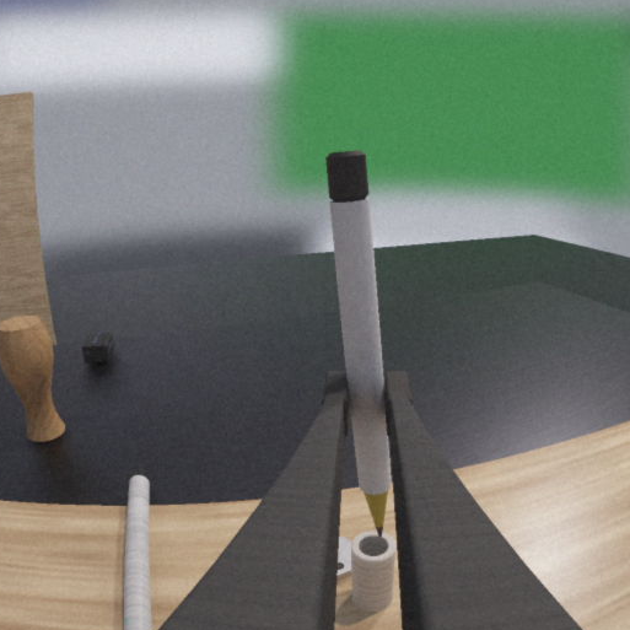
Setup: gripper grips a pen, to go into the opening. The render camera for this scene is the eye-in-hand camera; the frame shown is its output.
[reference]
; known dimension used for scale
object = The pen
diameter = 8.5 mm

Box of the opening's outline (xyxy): [358, 535, 388, 555]
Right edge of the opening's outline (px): [388, 545]
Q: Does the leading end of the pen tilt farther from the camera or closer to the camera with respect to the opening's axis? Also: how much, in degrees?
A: 0°
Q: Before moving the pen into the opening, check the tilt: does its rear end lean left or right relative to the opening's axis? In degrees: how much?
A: 5° left
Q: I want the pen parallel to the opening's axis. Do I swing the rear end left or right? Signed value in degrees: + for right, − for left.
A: 5
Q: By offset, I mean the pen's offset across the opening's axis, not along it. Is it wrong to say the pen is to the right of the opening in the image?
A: No
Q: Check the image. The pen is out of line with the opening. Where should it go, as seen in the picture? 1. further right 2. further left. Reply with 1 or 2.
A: 2
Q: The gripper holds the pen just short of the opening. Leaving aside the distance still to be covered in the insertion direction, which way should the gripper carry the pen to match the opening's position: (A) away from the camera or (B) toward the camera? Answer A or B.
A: A
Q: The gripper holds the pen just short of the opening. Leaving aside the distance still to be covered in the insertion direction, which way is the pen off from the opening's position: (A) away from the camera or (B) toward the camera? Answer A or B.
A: B
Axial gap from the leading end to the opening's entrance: 14 mm
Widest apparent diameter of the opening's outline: 30 px
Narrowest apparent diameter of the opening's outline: 20 px
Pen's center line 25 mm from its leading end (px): [373, 470]
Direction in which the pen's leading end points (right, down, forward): [0.08, 0.97, 0.21]
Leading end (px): [380, 536]
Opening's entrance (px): [373, 545]
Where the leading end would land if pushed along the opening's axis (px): [379, 566]
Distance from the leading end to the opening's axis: 9 mm
